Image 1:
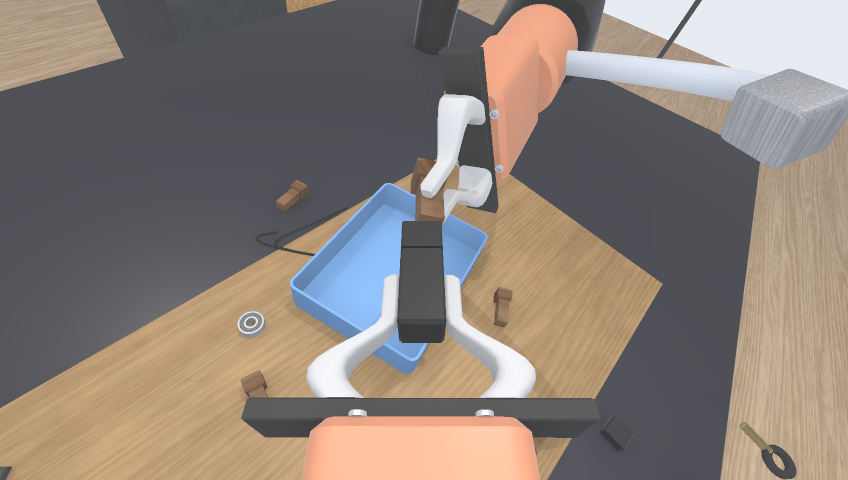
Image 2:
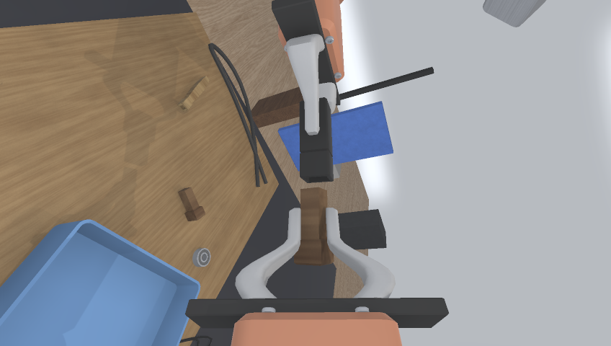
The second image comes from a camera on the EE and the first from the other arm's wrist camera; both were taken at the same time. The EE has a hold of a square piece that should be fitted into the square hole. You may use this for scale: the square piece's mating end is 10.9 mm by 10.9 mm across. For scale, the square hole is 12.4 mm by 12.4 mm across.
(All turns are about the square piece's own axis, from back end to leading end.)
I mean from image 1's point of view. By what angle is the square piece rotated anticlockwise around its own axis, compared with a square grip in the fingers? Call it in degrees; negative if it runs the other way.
-27
